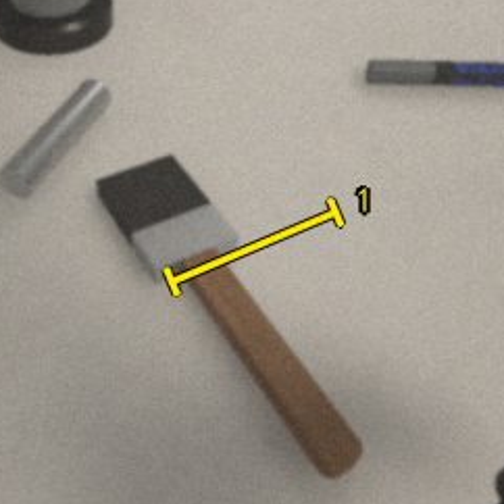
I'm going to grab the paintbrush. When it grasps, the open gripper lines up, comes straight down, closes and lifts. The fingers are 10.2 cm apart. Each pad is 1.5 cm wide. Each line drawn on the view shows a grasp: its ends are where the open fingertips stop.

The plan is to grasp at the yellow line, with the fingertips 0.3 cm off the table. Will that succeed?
No.
